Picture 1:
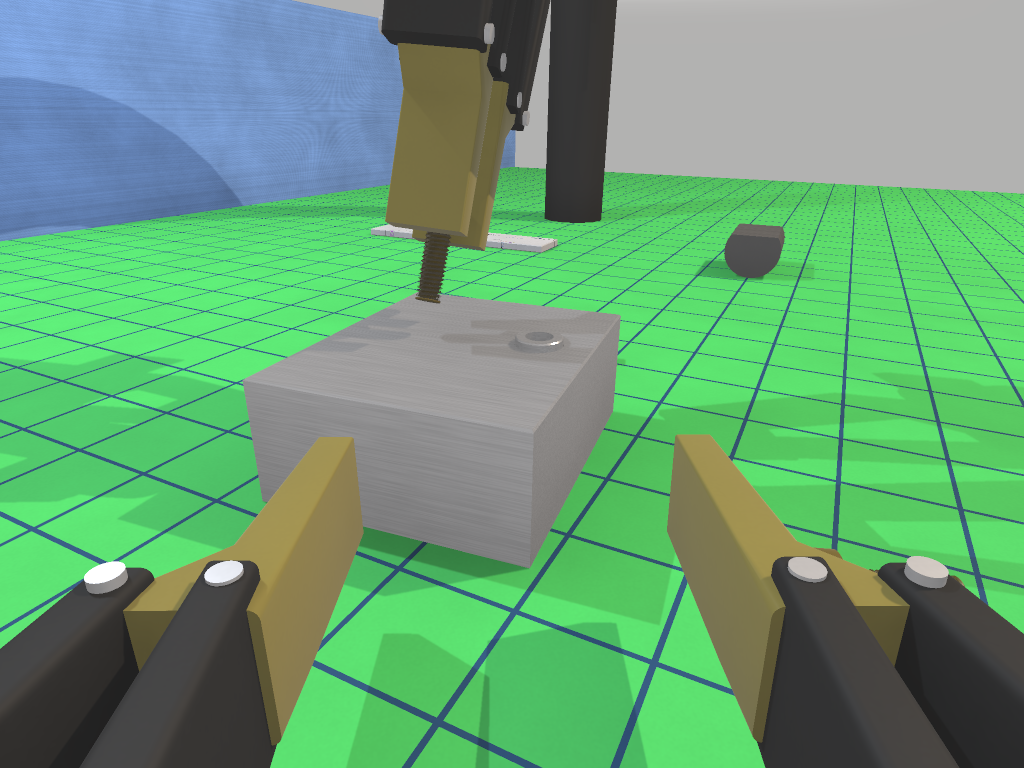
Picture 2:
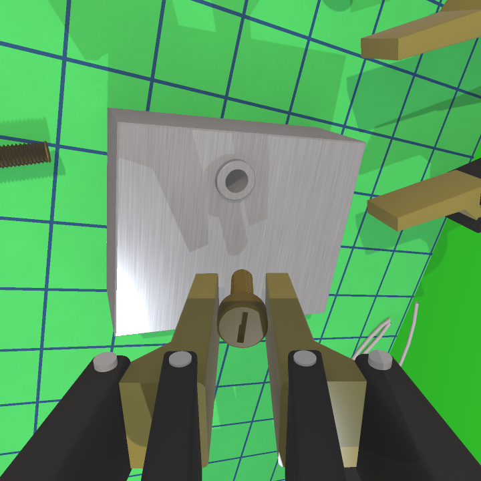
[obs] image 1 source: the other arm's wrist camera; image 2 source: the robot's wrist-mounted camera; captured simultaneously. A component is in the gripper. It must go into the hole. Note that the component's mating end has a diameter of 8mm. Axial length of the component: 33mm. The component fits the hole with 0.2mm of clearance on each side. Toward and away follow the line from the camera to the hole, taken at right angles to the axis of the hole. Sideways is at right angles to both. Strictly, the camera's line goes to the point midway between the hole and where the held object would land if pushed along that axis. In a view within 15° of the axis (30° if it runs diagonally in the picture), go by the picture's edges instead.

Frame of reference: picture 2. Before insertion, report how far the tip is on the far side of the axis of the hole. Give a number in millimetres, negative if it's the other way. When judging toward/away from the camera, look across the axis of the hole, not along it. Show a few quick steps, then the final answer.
Picture 2: tip at (241, 278), hole at (236, 181)
Picture 1: tip at (427, 301), hole at (539, 336)
Let g be the gap along the axis, d the offset away from picture 2's camera, and s the offset to the right in picture 2
s ≈ -22.6 mm
In picture 2 it looks 22.9 mm out along the axis: 0.45 g + 0.88 d + 0.16 s = 22.9
In picture 1 it looks 9.6 mm out along the axis: 0.95 g - 0.16 d - 0.28 s = 9.6
Solving: g = 7.8 mm, d = 26.1 mm
=> +26.1
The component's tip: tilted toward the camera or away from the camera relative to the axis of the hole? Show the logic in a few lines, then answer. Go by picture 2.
Tip at (241, 278)
30 mm back along its center line: (242, 322)
If it were straight, that would be at (277, 325)
The difference has a component of 21.8 px toward the camera
At about 2.49 px/mm, that's 21.8 / 2.49 = 8.8 mm
Its rear end leans asin(8.8 / 30) = 17° that way, so its tip points away from the camera
=> away
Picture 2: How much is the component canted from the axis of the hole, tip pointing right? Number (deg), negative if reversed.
+13
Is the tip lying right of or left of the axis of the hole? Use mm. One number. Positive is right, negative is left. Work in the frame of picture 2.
-22.6
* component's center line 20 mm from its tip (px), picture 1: (438, 235)
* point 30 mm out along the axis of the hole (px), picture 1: (542, 232)
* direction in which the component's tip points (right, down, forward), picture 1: [-0.17, 0.98, 0.06]
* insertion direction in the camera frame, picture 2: [-0.36, -0.40, 0.84]
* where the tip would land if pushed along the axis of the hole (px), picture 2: (234, 268)
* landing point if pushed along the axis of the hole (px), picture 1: (428, 326)
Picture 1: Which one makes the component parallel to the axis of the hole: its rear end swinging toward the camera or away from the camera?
toward
